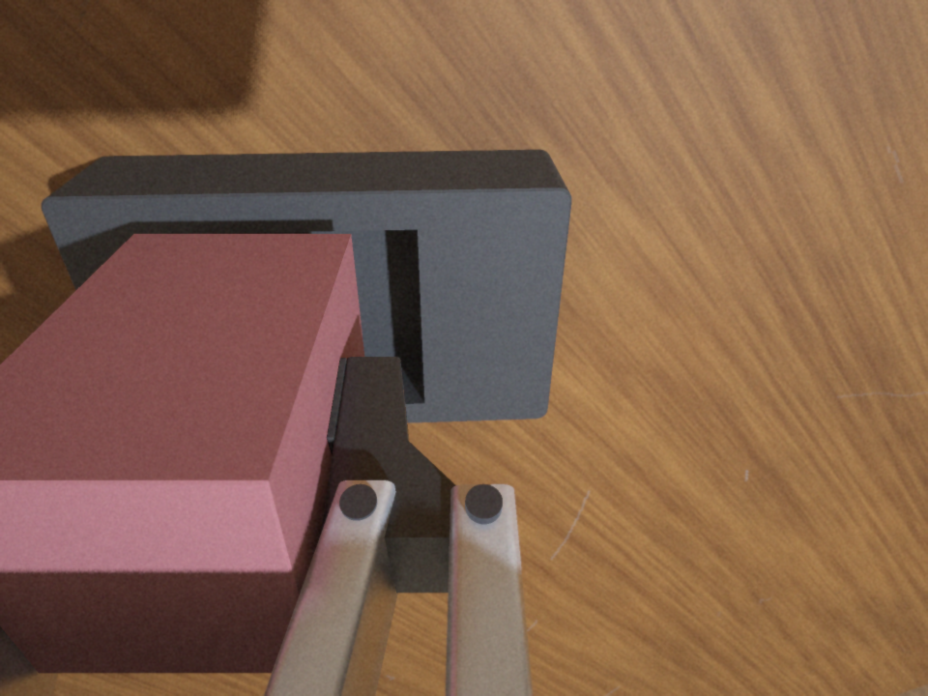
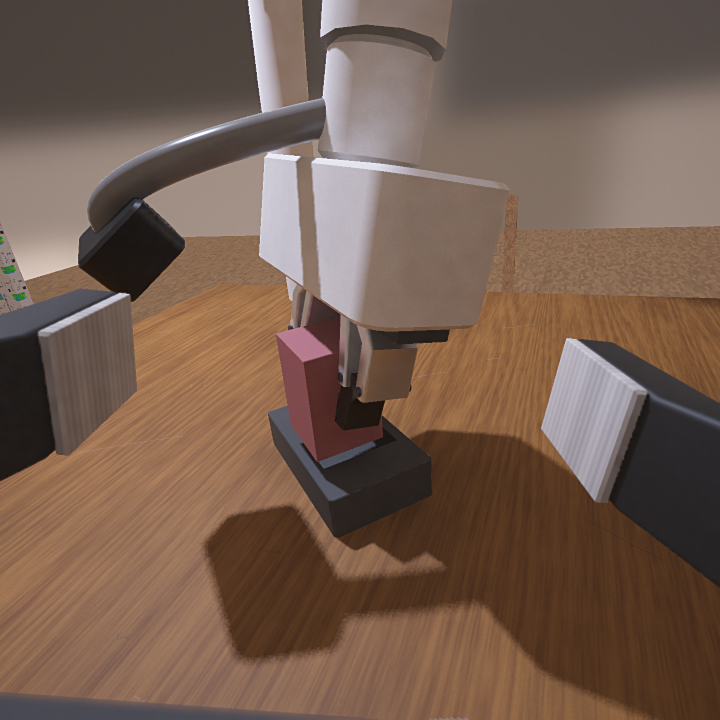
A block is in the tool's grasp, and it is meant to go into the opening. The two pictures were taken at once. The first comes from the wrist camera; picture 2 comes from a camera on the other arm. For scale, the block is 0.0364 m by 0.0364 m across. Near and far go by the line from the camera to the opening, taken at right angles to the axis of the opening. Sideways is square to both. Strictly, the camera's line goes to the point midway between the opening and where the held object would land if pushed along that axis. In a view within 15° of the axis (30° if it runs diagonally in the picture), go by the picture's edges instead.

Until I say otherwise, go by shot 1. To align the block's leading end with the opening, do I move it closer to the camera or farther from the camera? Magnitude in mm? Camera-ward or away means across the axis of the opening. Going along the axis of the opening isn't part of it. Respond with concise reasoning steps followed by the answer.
Shot 1: tip at [263, 323], opening at [317, 327]
Shot 2: tip at [335, 431], opening at [343, 434]
Let g be the gap along the axis, d the offset away from shot 1's camera, and s the offset to the right in shot 1
s ≈ -9.9 mm
In shot 1 it looks 1.6 mm out along the axis: 0.58 g + 0.82 d + 0.06 s = 1.6
In shot 2 it looks 2.2 mm out along the axis: 0.83 g - 0.01 d + 0.55 s = 2.2
Solving: g = 9.2 mm, d = -3.8 mm
Final answer: Farther, 3.8 mm
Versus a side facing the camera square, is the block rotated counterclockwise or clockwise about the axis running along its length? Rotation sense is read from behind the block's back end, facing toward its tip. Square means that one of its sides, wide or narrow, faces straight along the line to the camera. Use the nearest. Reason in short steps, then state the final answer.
Across its tip, its midline runs from [165, 323] to [361, 323]
Square to the camera, that would run from [164, 280] to [352, 362]
So it's rolled about 30° counterclockwise
Final answer: Counterclockwise
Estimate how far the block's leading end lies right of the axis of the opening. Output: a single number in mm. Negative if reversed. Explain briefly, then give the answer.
Tip at [263, 323], opening at [317, 327]
Gap along the axis ≈ 9.2 mm
Pushed straight in, it lands at [273, 297]
Its miss has a component of 51.0 px left
Scale that way ≈ 5.13 px/mm
Offset = 51.0 / 5.13 = 9.9 mm
Final answer: -9.9
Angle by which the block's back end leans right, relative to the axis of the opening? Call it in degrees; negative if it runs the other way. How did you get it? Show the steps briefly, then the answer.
Tip at [263, 323]
50 mm back along its center line: [151, 558]
If it were straight, that would be at [171, 557]
The difference has a component of 19.9 px left
At about 9.07 px/mm, that's 19.9 / 9.07 = 2.2 mm
Its back end leans asin(2.2 / 50) = 3° that way, so its tip points right
Final answer: -3
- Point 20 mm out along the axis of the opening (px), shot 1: [301, 390]
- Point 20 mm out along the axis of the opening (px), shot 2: [339, 403]
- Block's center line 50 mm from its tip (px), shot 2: [325, 345]
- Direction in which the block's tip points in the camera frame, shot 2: [0.07, 0.88, 0.47]
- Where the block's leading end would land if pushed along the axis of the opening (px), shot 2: [337, 445]
